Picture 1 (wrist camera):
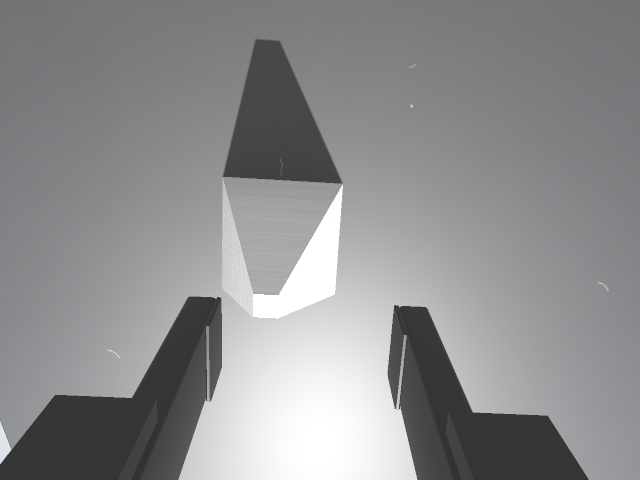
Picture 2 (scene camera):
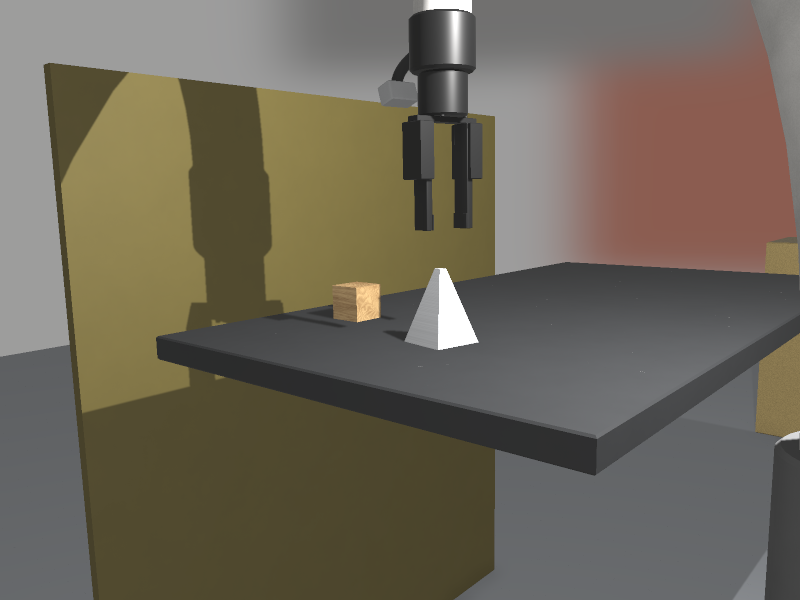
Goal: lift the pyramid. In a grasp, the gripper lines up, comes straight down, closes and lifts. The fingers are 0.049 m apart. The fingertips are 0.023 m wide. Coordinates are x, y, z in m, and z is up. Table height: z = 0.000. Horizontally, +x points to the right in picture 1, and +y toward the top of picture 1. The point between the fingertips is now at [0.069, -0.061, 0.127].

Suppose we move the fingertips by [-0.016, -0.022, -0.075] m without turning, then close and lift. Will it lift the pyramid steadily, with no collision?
Yes.

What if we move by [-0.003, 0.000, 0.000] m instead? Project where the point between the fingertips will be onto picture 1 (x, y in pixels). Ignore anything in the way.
[295, 336]
